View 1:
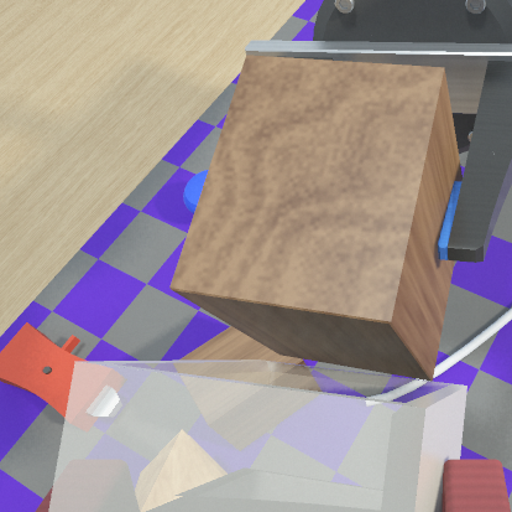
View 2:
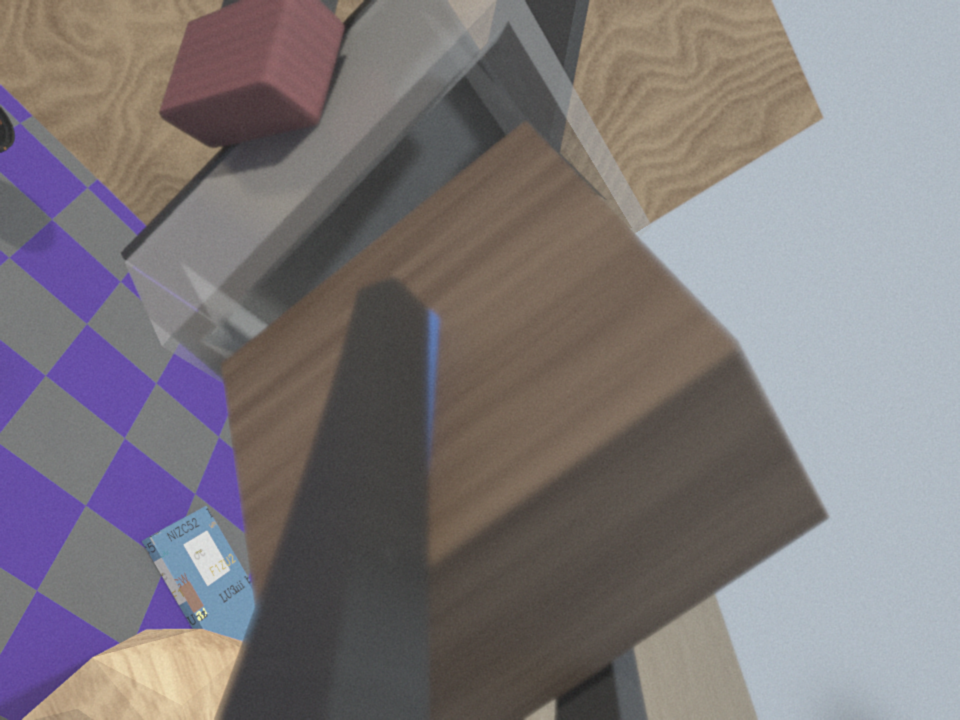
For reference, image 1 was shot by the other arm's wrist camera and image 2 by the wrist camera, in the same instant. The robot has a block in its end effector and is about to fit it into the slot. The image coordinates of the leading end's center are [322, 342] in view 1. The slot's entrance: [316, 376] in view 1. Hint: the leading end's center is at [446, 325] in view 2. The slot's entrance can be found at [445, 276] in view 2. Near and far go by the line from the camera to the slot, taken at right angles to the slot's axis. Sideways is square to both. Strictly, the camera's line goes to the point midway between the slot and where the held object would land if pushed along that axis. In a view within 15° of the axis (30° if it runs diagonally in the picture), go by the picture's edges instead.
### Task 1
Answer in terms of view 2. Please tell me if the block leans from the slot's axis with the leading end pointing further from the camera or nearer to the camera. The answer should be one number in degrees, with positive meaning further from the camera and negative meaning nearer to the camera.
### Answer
3.1
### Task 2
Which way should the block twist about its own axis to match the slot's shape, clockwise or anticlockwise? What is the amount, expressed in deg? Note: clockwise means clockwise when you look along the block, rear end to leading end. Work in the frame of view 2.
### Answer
1.0 deg anticlockwise
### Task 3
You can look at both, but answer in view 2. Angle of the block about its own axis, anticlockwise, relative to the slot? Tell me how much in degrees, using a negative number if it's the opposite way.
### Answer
-1.0
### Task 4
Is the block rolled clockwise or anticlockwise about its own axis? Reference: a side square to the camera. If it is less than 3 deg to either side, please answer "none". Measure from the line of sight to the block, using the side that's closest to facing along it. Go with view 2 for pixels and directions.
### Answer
anticlockwise
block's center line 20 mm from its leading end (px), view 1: [345, 246]
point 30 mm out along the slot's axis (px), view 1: [337, 214]
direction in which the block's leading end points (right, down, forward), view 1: [-0.19, 0.93, -0.31]
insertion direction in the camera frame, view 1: [-0.11, 0.99, -0.12]
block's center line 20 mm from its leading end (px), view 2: [494, 418]
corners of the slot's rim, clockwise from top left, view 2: [504, 44], [619, 229], [399, 455], [222, 336]
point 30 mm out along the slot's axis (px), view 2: [565, 383]
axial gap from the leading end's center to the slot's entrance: 6.0 mm
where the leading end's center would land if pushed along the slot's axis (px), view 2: [426, 306]
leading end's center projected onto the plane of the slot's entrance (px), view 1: [318, 374]
